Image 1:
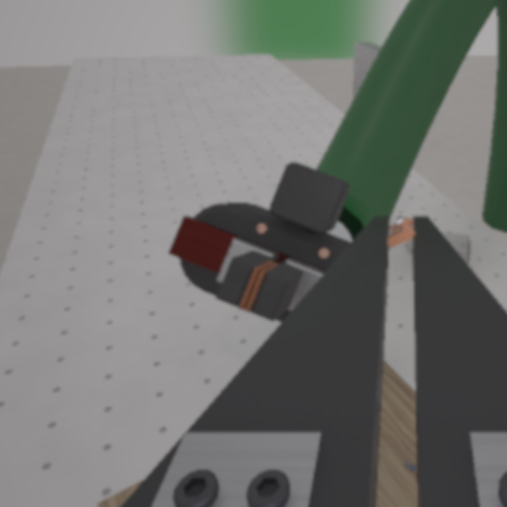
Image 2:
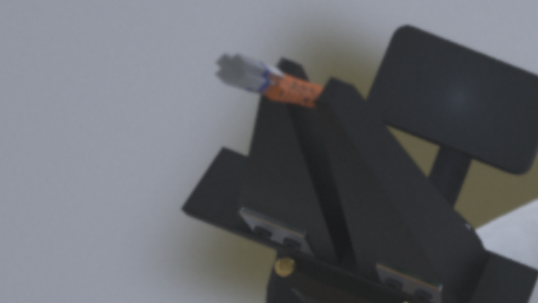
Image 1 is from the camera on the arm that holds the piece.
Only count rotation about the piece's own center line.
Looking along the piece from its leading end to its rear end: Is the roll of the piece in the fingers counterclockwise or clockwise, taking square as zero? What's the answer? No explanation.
Clockwise
